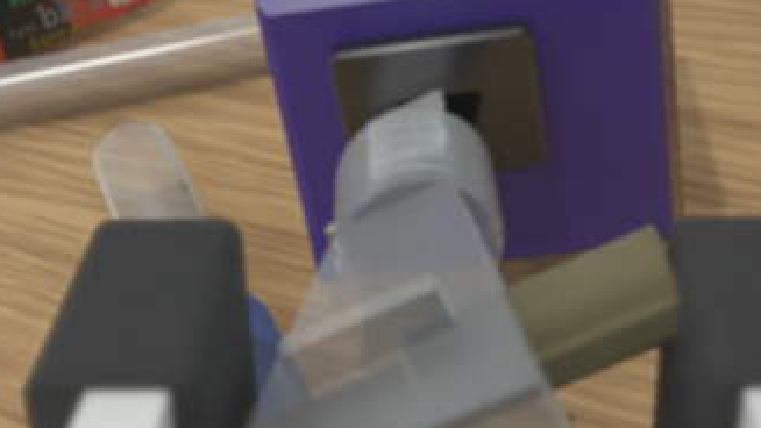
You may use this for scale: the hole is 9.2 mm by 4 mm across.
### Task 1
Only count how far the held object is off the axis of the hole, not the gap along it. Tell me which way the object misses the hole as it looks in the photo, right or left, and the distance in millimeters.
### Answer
Left, 3.0 millimeters
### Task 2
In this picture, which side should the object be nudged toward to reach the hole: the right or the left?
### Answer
It should be nudged toward the right.
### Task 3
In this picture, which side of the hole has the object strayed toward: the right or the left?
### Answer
It has strayed toward the left.
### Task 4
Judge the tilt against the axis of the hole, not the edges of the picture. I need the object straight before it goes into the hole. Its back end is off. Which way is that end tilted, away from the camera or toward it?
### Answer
Toward the camera.
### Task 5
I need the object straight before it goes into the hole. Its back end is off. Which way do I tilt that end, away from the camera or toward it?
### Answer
Away from the camera.
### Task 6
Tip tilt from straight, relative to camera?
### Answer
5° away from the camera.
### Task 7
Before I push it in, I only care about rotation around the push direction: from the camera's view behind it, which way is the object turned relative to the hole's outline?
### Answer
Counterclockwise
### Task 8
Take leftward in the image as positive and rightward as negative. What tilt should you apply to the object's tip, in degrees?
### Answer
-3°
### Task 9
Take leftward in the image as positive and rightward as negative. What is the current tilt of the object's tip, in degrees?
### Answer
3°
